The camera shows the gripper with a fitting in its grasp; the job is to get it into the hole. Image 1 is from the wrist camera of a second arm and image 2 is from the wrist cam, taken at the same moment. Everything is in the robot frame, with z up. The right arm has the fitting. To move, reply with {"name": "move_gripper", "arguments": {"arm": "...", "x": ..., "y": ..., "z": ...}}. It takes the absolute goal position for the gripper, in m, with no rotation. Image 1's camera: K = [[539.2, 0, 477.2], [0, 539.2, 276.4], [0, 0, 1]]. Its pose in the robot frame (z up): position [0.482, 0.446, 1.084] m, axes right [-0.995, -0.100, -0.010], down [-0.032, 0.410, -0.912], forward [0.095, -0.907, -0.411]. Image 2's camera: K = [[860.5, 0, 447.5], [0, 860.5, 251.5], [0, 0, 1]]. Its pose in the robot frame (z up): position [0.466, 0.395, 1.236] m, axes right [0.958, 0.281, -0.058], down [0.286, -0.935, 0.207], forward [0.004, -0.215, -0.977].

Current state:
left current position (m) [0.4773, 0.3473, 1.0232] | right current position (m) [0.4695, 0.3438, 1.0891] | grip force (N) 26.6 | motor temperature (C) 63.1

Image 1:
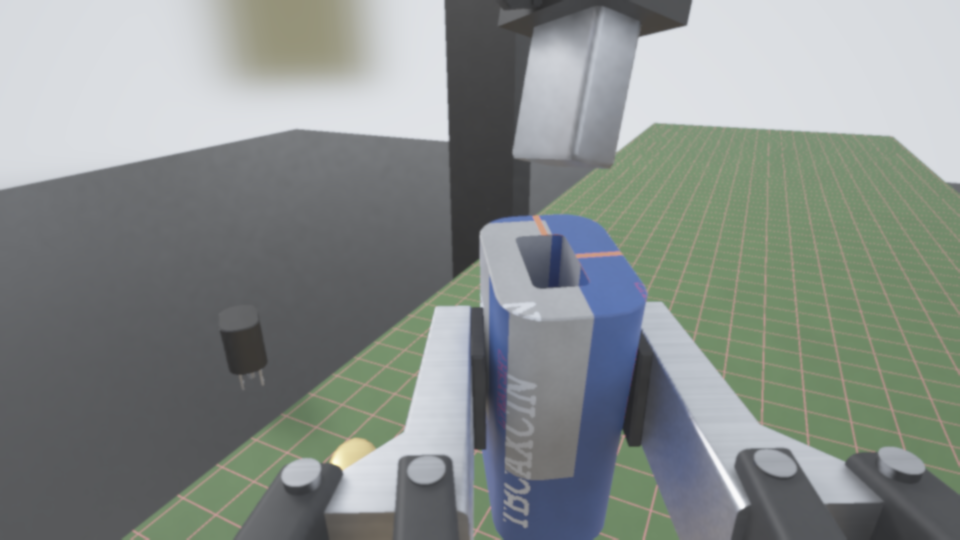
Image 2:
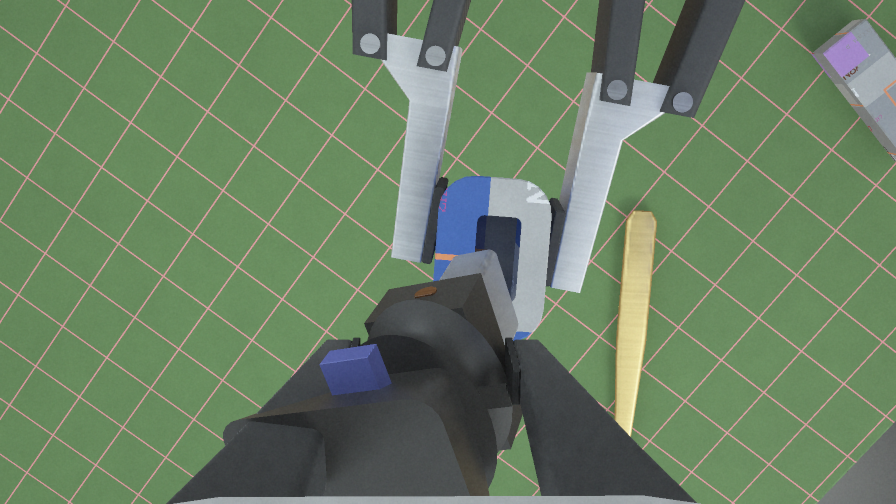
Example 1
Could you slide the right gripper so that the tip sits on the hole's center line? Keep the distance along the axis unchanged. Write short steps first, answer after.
Now at [0.4695, 0.3438, 1.0891]
Move by [0.0007, 0.0057, -0.0007]
x: 0.4695 + 0.0007 = 0.4702
y: 0.3438 + 0.0057 = 0.3495
z: 1.0891 - 0.0007 = 1.0884
=> {"name": "move_gripper", "arguments": {"arm": "right", "x": 0.4702, "y": 0.3495, "z": 1.0884}}
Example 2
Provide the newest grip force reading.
26.6 N
